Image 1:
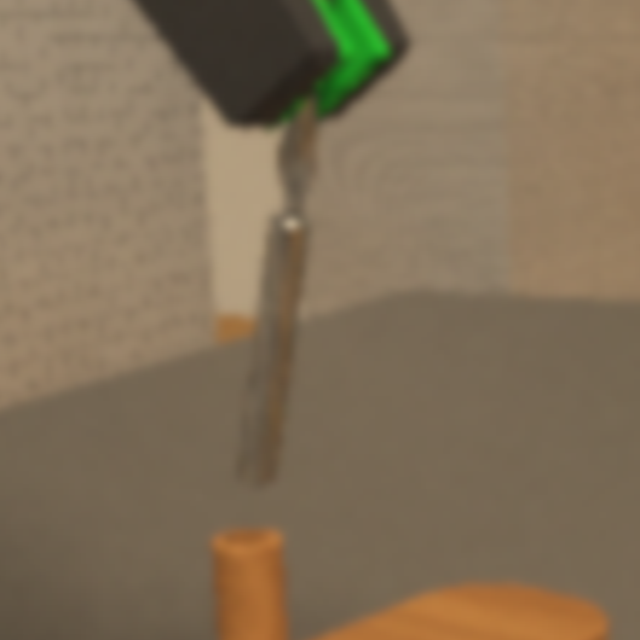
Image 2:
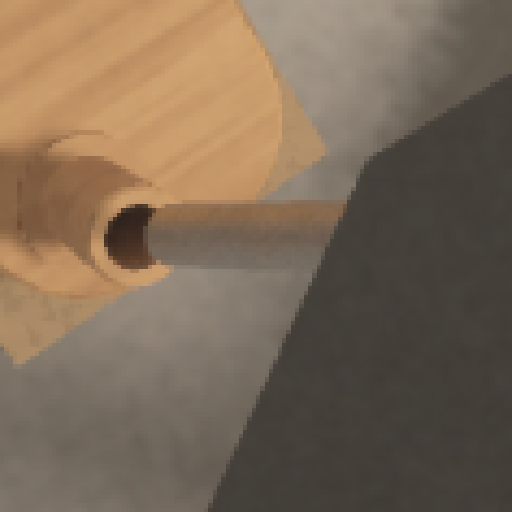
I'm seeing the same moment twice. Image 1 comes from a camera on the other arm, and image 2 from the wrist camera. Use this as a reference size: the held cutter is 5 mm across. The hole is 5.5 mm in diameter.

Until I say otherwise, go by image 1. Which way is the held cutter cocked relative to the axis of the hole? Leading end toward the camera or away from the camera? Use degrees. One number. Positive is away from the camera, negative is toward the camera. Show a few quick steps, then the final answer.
If it were straight, the held cutter would be seen about 76° from end-on
It's seen about 66° from end-on
Its rear end leans 76 - 66 = 10° toward the camera, so its leading end points away from the camera
=> 10

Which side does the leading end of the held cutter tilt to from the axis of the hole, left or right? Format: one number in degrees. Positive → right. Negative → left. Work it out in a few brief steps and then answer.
Leading end at [256, 478]
30 mm back along its center line: [287, 241]
If it were straight, that would be at [240, 231]
The difference has a component of 45.4 px right
At about 8.68 px/mm, that's 45.4 / 8.68 = 5.2 mm
Its rear end leans asin(5.2 / 30) = 10° that way, so its leading end points left
=> -10
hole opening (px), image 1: [246, 537]
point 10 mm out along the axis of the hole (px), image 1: [241, 458]
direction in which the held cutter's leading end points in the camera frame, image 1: [-0.19, 0.94, 0.30]
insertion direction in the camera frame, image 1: [0.02, 0.98, 0.19]
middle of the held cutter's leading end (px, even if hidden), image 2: [171, 234]
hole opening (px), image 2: [137, 237]
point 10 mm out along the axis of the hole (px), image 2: [168, 259]
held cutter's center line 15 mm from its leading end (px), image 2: [262, 235]
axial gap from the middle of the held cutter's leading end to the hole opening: 7.5 mm
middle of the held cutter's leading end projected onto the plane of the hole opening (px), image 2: [148, 219]
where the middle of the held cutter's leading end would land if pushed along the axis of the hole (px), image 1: [259, 537]

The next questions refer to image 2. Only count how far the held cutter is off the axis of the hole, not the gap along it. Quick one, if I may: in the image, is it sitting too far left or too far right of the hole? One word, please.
right

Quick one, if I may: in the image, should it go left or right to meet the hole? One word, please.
left

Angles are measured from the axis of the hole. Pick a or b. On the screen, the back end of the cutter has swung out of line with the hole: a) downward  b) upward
b

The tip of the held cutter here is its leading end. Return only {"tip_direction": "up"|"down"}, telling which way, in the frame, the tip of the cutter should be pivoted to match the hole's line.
{"tip_direction": "up"}
